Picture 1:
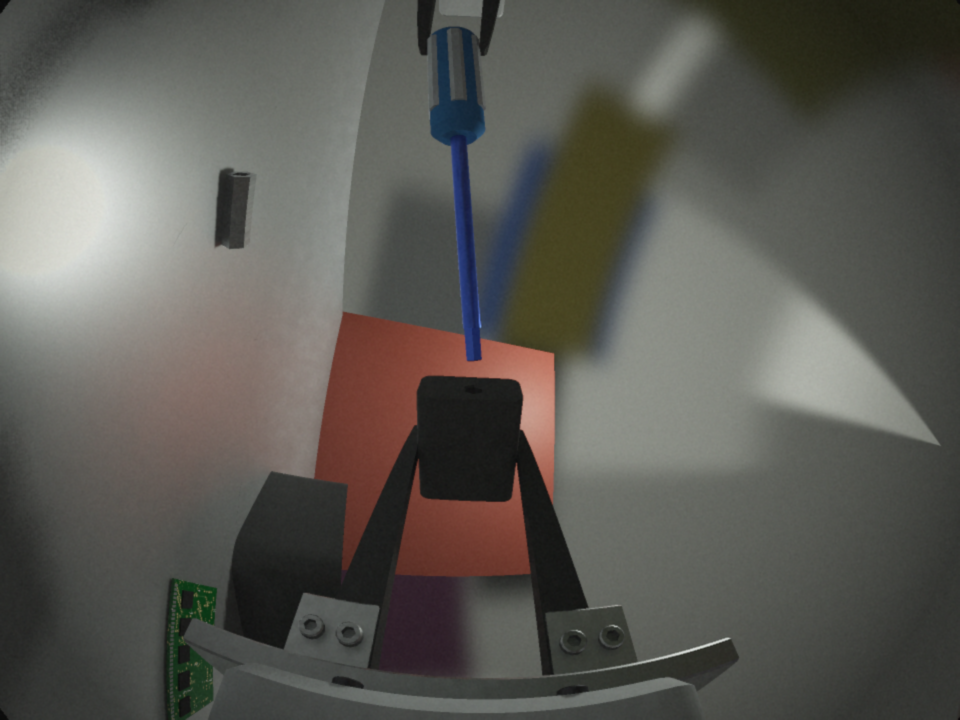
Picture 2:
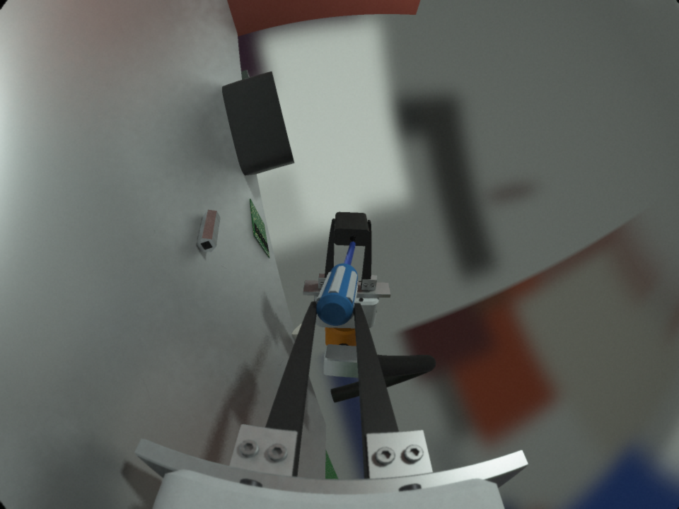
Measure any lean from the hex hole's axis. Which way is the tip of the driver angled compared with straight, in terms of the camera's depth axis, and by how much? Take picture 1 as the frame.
Toward the camera, 14°

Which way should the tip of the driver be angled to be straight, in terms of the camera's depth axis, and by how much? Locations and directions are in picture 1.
Away from the camera, 14°

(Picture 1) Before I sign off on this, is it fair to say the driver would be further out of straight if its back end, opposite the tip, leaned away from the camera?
Yes

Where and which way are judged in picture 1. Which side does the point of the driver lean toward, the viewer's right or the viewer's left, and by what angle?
The viewer's right, 7°

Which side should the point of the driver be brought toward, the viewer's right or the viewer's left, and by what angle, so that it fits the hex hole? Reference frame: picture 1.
The viewer's left, 7°
